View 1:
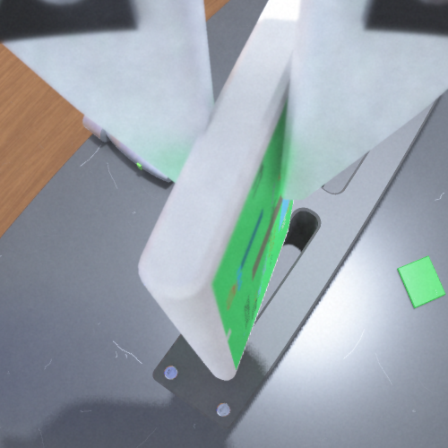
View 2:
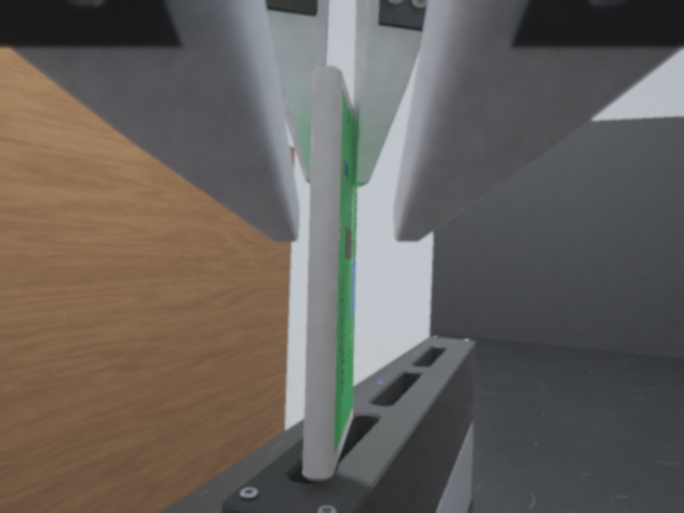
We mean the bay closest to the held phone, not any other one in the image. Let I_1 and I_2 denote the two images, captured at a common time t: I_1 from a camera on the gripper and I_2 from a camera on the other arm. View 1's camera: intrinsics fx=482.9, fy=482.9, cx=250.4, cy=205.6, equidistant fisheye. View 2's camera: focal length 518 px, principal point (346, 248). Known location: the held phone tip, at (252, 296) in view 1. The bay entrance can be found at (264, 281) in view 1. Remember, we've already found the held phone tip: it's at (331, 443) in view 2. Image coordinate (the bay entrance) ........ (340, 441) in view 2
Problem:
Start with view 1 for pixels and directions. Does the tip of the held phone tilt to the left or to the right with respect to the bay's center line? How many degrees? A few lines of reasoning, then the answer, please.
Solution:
Tip at (252, 296)
50 mm back along its center line: (252, 243)
If it were straight, that would be at (252, 255)
The difference has a component of 0.2 px to the left
At about 4.14 px/mm, that's 0.2 / 4.14 = 0.0 mm
Its top leans asin(0.0 / 50) = 0° that way
So: 0°
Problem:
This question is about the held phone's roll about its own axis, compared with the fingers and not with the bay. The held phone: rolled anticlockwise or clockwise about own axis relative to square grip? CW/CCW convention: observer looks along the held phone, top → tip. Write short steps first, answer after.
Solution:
Across its tip, its midline runs from (243, 293) to (260, 299)
Square in the fingers, that would run from (243, 296) to (260, 296)
So it's rolled about 20° clockwise
So: Clockwise
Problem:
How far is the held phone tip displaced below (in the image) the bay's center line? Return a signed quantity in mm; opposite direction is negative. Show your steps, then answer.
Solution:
Tip at (252, 296), bay at (264, 281)
Gap along the axis ≈ 1.7 mm
Pushed straight in, it lands at (252, 297)
Its miss has a component of 15.9 px toward the bottom of the picture
Scale that way ≈ 2.82 px/mm
Offset = 15.9 / 2.82 = 5.6 mm
So: 5.6
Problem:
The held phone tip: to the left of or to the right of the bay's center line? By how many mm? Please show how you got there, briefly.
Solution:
Tip at (252, 296), bay at (264, 281)
Gap along the axis ≈ 1.7 mm
Pushed straight in, it lands at (252, 297)
Its miss has a component of 12.5 px to the left
Scale that way ≈ 2.9 px/mm
Offset = 12.5 / 2.9 = 4.3 mm
So: 4.3 mm left
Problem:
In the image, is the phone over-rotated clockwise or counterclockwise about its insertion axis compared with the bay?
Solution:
counterclockwise
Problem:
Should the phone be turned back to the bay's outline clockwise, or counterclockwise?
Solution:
clockwise
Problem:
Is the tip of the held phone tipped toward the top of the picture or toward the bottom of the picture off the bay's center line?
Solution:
Down
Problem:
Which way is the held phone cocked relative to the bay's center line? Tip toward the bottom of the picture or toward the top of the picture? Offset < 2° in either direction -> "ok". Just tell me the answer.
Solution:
Down
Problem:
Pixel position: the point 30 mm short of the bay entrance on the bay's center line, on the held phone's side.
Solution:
(267, 257)
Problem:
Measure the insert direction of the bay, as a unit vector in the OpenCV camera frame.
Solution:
[0.00, 0.38, 0.93]
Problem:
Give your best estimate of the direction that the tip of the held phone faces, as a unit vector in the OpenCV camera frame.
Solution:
[0.00, 0.43, 0.90]
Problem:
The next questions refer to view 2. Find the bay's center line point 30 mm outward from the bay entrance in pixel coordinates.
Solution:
(344, 350)
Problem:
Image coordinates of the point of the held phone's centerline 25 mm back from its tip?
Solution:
(333, 363)
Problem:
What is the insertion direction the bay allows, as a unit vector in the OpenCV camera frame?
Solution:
[-0.04, 1.00, 0.01]
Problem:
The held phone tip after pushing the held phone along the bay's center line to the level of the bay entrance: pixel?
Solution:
(331, 449)
